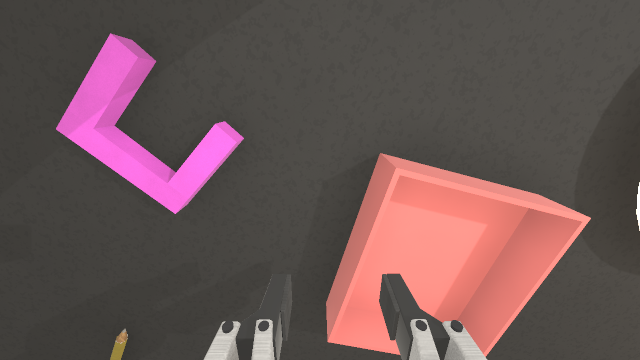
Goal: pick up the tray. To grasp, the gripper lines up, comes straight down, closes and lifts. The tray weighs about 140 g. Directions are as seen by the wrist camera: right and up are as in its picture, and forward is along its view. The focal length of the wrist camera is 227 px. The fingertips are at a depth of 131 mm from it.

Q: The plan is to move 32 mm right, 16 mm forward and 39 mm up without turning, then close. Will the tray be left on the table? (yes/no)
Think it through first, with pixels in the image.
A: Open fingertips: (344, 216) and (423, 216)
Their height above the table: 48 mm
Way in: clear.
Between the pads: nothing. They close 8 mm short of it.
Answer: yes

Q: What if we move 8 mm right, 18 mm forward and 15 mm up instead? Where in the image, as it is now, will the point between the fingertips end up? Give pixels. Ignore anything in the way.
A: (346, 252)

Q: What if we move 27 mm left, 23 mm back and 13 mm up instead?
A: (282, 282)

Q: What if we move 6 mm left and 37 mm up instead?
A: (325, 222)

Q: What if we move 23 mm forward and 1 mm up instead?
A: (333, 269)

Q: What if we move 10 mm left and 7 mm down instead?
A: (318, 299)

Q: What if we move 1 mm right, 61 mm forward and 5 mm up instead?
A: (332, 247)

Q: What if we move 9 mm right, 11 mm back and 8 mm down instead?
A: (354, 312)

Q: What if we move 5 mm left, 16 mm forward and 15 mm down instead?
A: (326, 299)
